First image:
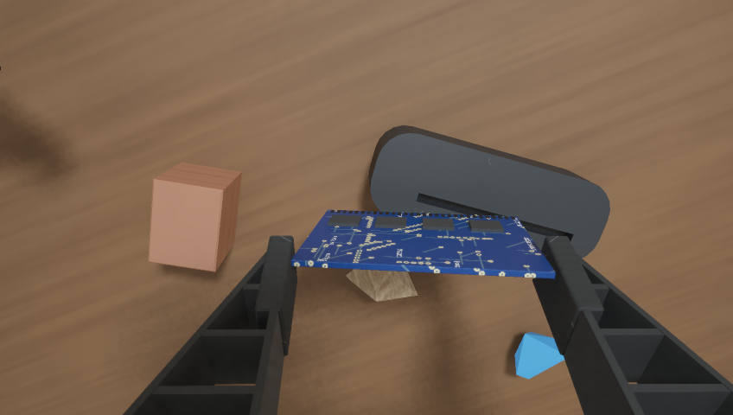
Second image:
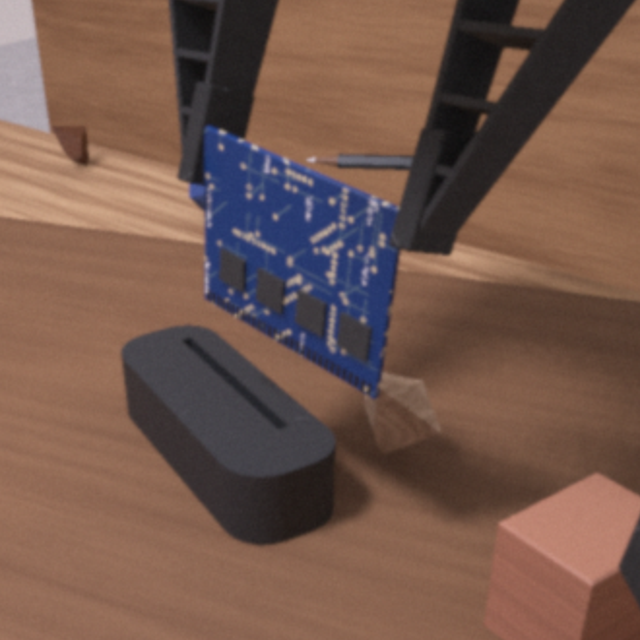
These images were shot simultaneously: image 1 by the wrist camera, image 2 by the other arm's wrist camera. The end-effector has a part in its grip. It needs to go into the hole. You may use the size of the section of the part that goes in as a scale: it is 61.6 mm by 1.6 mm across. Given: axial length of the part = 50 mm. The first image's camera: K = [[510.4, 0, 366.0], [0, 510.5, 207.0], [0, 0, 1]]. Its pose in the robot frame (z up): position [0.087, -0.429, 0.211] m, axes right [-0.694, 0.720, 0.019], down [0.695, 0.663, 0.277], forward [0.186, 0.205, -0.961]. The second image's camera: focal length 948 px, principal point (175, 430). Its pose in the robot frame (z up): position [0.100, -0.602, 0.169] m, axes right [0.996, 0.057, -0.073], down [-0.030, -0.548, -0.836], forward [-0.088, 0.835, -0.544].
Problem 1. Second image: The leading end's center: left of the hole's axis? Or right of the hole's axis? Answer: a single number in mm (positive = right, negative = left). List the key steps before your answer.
Leading end at (285, 345), hole at (230, 379)
Gap along the axis ≈ 27.4 mm
Pushed straight in, it lands at (286, 432)
Its miss has a component of 54.3 px right
Scale that way ≈ 3.44 px/mm
Offset = 54.3 / 3.44 = 15.8 mm
So: 15.8
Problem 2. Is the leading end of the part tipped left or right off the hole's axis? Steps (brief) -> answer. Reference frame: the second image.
Leading end at (285, 345)
30 mm back along its center line: (292, 242)
If it were straight, that would be at (284, 236)
The difference has a component of 7.4 px right
At about 4.14 px/mm, that's 7.4 / 4.14 = 1.8 mm
Its tail end leans asin(1.8 / 30) = 3° that way, so its leading end points left
So: left
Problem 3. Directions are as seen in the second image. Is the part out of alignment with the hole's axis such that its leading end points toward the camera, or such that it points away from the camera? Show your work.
Leading end at (285, 345)
30 mm back along its center line: (292, 242)
If it were straight, that would be at (284, 236)
The difference has a component of 5.4 px toward the camera
At about 1.57 px/mm, that's 5.4 / 1.57 = 3.4 mm
Its tail end leans asin(3.4 / 30) = 7° that way, so its leading end points away from the camera
So: away
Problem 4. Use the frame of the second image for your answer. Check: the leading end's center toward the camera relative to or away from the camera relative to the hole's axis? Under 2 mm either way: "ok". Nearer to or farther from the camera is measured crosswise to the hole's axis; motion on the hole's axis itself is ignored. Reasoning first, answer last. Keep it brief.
The second image: leading end at (285, 345), hole at (230, 379)
The first image: leading end at (420, 215), hole at (495, 218)
Let g be the gap along the axis, d the offset away from the second image's camera, and s the offset to the right in the second image
s ≈ 15.8 mm
In the second image it looks 8.3 mm out along the axis: 0.87 g + 0.5 d - 0.02 s = 8.3
In the first image it looks -16.3 mm out along the axis: 0.39 g + 0.92 d + 0.06 s = -16.3
Solving: g = 27.3 mm, d = -30.3 mm
So: toward
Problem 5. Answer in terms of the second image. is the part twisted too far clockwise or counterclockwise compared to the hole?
counterclockwise
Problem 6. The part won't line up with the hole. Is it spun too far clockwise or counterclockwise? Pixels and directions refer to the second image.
It's spun 15° too far counterclockwise.
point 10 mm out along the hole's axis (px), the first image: (503, 226)
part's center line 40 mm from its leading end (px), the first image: (419, 255)
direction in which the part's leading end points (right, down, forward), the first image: [0.11, -0.24, 0.97]
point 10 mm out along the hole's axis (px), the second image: (229, 350)
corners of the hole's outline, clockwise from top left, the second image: (181, 340), (190, 337), (289, 426), (278, 429)
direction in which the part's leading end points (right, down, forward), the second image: [0.02, 0.77, 0.64]
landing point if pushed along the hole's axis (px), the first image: (411, 194)
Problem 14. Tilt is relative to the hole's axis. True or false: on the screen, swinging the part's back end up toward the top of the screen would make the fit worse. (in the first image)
True
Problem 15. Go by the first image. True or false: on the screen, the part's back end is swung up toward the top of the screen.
True
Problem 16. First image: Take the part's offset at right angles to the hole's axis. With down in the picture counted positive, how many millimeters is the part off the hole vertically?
-9.7 mm
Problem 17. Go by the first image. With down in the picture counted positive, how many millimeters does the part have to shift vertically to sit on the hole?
9.7 mm
